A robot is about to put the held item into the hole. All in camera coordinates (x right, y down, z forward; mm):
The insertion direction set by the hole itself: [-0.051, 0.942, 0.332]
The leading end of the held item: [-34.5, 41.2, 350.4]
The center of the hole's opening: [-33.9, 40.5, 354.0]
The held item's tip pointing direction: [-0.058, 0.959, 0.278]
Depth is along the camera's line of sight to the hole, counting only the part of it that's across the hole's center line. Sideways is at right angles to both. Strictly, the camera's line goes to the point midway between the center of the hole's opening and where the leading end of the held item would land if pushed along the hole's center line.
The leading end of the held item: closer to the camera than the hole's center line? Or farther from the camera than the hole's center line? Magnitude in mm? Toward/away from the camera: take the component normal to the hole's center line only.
4 mm closer
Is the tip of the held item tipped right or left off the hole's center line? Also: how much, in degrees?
1° left
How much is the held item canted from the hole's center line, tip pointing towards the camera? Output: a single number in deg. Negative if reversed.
3
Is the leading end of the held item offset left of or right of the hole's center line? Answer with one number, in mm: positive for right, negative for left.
-1
